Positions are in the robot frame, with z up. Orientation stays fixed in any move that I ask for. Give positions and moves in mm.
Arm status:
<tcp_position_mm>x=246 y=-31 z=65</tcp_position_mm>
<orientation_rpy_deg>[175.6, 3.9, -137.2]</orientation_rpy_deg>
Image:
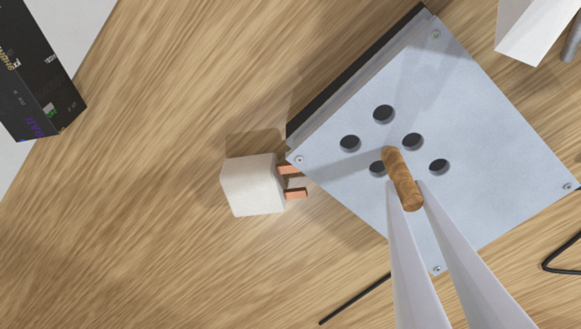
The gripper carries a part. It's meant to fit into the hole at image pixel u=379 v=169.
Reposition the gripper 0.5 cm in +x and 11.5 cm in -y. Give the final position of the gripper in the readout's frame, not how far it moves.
x=251 y=-146 z=65
